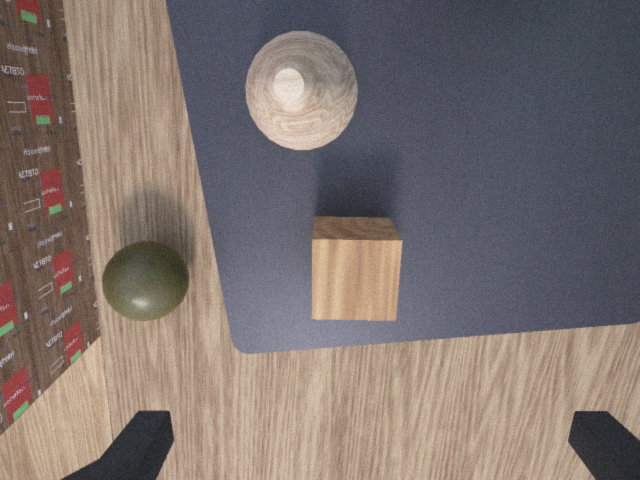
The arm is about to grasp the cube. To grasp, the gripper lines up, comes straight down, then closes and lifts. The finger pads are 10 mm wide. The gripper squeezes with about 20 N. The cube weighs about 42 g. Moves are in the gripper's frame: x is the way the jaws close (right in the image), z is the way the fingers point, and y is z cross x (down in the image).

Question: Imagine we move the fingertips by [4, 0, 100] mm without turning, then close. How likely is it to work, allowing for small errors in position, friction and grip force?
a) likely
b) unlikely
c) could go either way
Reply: a

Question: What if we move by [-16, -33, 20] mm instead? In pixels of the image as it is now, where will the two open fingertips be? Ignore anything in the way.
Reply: [124, 271] and [489, 269]
